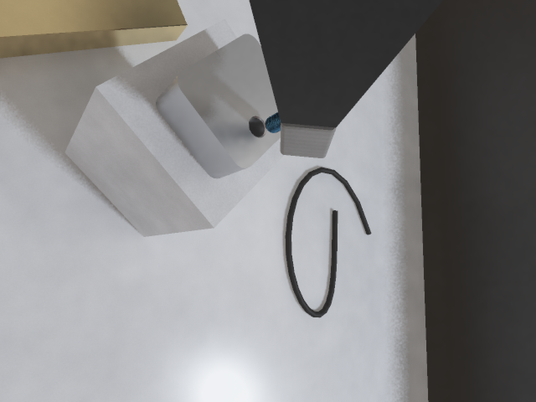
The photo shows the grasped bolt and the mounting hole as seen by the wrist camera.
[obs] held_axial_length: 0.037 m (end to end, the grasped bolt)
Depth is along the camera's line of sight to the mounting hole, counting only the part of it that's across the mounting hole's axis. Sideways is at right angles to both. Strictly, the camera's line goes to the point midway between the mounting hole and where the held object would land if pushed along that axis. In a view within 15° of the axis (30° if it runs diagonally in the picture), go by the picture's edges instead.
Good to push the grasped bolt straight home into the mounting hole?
Not yet. Tilt the grasped bolt's back end 16.8° away from the viewer, pivoting on its tip. Shift the grasped bolt 2 mm toward the top of the picture and 3 mm toward the viewer. Then guide it straight in.
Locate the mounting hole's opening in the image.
x=257, y=126
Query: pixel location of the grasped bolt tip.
x=272, y=124
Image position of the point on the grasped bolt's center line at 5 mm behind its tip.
x=277, y=122
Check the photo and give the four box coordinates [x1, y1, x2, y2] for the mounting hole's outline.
[249, 117, 265, 136]
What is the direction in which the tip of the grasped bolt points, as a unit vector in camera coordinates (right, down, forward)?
[-0.39, 0.00, 0.92]
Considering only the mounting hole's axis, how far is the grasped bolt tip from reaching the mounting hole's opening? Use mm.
7 mm
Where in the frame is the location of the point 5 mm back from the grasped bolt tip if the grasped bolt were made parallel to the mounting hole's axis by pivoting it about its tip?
x=279, y=121
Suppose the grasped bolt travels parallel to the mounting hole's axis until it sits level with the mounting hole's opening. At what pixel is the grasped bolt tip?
x=263, y=129
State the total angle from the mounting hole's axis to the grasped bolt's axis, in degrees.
16.8°
